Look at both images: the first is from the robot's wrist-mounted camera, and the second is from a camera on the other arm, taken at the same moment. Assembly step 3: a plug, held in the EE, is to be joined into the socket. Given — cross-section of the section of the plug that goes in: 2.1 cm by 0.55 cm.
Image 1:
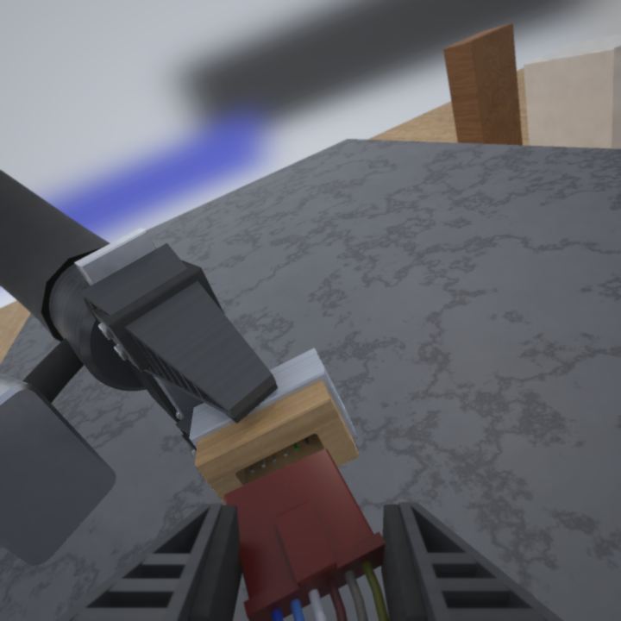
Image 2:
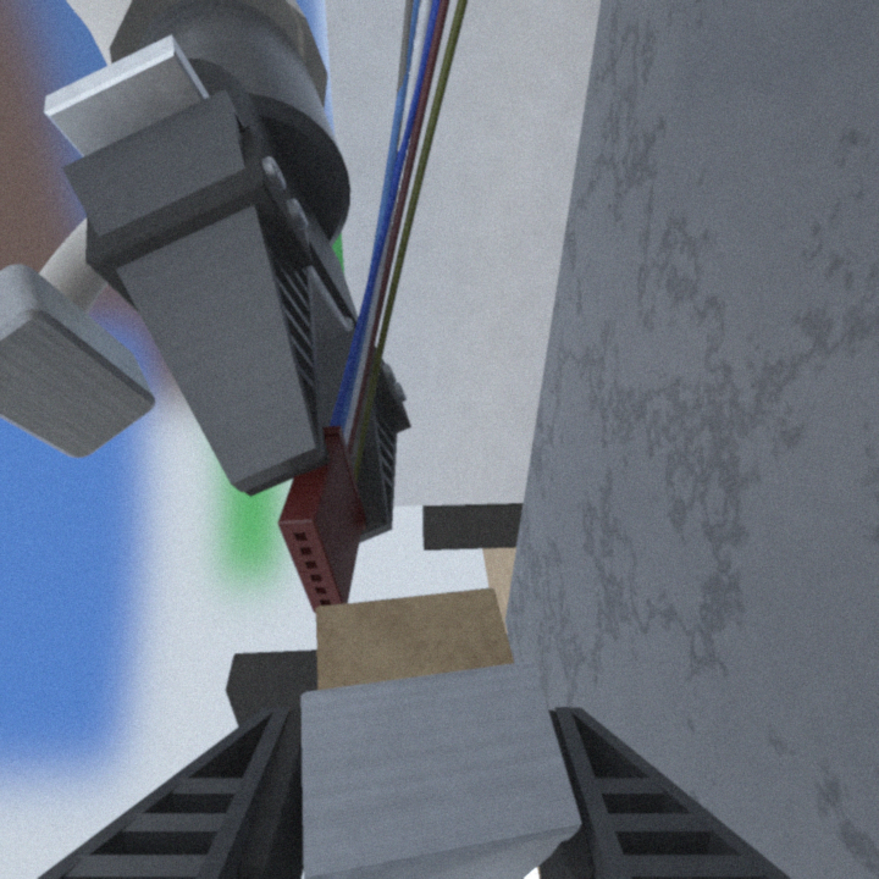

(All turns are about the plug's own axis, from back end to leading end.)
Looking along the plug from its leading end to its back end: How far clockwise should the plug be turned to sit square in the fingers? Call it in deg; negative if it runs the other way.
-8.8
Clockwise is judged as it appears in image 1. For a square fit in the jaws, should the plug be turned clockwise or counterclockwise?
clockwise
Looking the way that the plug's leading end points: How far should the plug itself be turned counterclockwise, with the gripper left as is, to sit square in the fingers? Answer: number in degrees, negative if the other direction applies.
-8.8
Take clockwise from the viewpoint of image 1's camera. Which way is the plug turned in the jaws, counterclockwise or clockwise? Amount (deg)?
counterclockwise, 8.8°
